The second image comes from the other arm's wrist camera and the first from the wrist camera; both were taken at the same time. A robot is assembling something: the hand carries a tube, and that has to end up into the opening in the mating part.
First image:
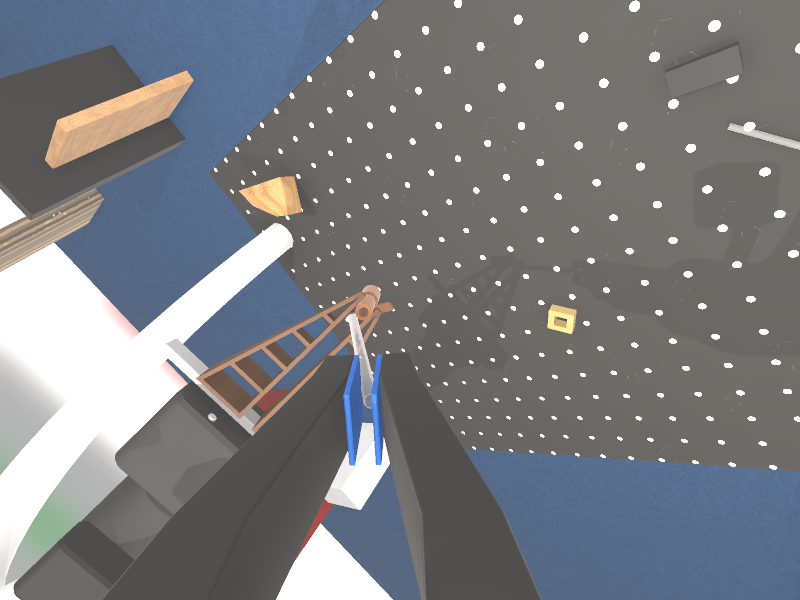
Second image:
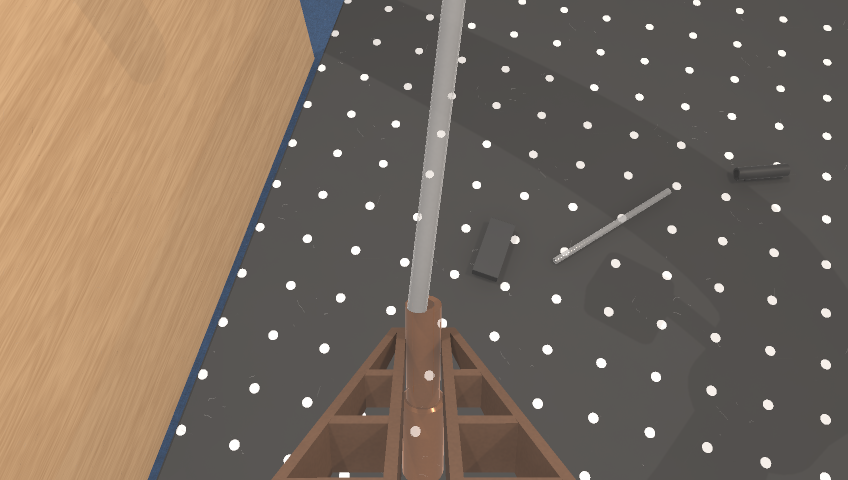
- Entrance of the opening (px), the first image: (363,312)
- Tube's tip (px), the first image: (352,318)
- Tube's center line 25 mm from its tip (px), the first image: (355,329)
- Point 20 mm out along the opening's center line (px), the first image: (360,320)
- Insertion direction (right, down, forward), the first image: [0.02, -0.19, 0.98]
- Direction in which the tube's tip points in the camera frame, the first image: [-0.15, -0.19, 0.97]
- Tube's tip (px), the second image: (416,308)
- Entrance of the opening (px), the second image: (423,304)
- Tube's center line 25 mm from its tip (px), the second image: (428,214)
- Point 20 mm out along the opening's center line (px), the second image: (423,236)
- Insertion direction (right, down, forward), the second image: [0.00, 0.91, 0.42]
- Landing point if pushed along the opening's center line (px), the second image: (416,317)
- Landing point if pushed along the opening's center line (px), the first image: (353,317)

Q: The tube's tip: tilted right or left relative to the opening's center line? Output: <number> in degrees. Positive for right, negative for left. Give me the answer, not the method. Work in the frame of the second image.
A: -6.3

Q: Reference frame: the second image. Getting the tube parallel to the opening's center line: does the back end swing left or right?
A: Left

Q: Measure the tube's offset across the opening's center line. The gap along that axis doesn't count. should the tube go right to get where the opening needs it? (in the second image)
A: yes

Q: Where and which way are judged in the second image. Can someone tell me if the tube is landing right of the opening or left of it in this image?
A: It's landing left of it.

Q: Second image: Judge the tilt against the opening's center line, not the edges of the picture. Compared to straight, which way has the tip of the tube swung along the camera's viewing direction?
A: Toward the camera

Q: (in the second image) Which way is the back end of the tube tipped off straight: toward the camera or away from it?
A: The back end is tipped away from the camera.

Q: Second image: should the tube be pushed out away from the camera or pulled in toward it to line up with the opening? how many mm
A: pushed out away from the camera, 6.4 mm

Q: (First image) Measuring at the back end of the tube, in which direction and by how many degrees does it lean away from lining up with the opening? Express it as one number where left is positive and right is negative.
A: -9.3°

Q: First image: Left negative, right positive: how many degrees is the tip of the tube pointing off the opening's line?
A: -9.3°
